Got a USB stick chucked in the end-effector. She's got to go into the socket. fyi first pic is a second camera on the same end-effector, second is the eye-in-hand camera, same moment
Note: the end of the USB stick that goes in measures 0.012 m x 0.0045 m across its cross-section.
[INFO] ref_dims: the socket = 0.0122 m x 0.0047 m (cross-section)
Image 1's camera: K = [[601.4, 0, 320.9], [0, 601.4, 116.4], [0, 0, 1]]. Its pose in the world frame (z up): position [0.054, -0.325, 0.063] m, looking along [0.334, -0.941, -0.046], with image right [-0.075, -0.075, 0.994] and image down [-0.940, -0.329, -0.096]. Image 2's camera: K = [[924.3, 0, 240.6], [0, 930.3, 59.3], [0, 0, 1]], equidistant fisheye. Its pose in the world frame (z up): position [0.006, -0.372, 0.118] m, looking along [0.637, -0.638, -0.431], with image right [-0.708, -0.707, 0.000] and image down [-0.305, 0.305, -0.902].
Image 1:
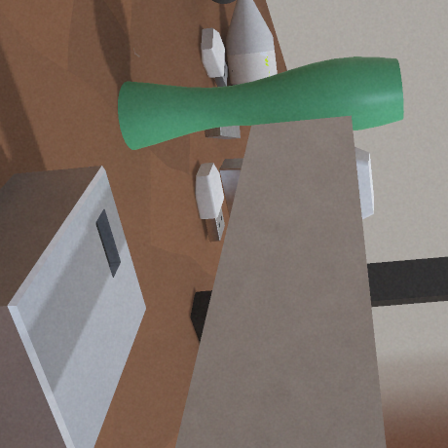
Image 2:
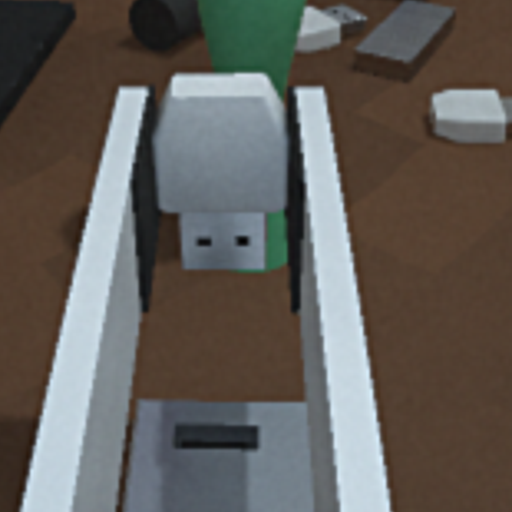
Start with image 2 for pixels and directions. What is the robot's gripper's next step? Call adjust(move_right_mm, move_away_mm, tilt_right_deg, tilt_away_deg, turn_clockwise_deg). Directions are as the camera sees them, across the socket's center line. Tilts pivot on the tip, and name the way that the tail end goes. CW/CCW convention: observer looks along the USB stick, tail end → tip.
adjust(-1.7, -16.8, 1, 6, 1)
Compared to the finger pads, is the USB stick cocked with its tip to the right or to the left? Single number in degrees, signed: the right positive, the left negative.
0
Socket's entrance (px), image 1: (108, 243)
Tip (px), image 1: (226, 189)
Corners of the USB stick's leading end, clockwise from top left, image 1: (224, 158), (234, 207), (229, 219), (218, 169)
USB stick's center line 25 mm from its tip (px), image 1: (347, 184)
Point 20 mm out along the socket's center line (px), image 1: (217, 233)
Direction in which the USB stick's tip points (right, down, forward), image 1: [-0.99, 0.06, 0.15]
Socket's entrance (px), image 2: (215, 436)
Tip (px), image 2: (224, 260)
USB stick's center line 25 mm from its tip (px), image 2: (220, 117)
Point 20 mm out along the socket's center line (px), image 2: (213, 334)
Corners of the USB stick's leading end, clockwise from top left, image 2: (183, 249), (265, 249), (266, 270), (181, 271)
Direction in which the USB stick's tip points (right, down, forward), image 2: [0.01, 0.85, 0.53]
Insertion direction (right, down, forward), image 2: [0.00, 0.90, 0.43]
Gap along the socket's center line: 19.0 mm
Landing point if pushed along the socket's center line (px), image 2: (225, 355)
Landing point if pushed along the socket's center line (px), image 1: (136, 197)
